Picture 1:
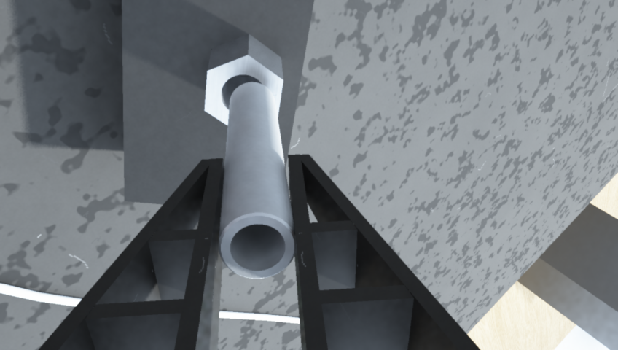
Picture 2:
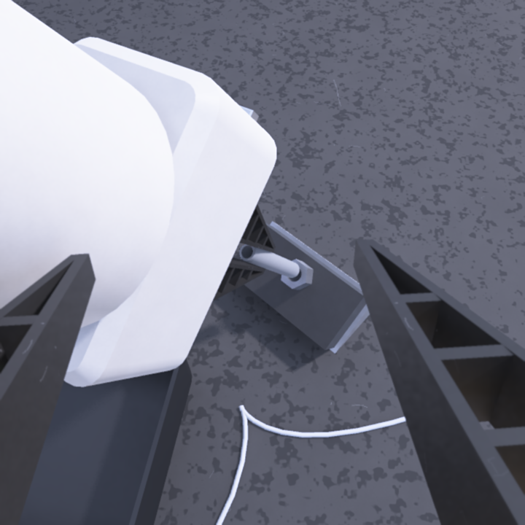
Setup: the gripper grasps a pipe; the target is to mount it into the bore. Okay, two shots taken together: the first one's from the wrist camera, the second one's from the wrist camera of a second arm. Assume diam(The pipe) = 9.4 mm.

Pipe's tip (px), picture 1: (252, 104)
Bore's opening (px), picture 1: (243, 95)
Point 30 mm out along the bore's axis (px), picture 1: (239, 170)
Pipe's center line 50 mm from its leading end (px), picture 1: (257, 228)
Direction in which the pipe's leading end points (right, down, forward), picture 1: [-0.10, -0.44, 0.89]
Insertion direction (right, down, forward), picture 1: [-0.07, -0.55, 0.83]
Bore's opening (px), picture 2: (294, 274)
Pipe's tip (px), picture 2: (292, 270)
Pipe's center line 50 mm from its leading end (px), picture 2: (251, 253)
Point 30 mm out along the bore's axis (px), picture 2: (276, 269)
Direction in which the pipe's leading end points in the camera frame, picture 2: [0.46, 0.18, 0.87]
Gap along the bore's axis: 5.2 mm
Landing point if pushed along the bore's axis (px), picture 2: (294, 270)
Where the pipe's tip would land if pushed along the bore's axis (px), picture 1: (252, 93)
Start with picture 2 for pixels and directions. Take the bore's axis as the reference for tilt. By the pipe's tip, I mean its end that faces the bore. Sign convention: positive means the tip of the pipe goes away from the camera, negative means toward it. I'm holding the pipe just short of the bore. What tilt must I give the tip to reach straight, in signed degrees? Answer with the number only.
7
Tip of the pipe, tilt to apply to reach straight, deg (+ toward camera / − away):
-7°
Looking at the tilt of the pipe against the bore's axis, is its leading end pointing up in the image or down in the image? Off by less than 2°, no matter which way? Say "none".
Down
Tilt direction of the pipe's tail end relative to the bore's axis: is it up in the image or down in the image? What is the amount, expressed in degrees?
Up, 3°
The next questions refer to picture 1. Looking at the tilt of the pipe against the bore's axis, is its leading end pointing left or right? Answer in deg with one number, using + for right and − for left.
-1
